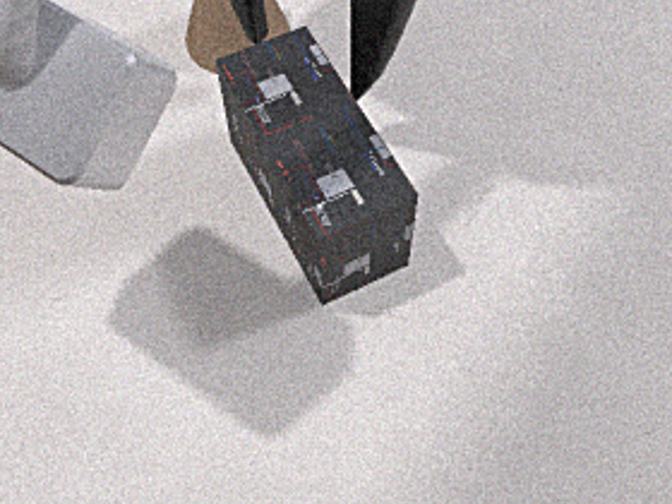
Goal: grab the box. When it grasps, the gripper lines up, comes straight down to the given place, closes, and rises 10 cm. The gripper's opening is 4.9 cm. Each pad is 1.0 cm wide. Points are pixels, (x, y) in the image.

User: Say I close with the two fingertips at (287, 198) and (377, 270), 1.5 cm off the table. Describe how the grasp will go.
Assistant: A finger hits the box on the way in.
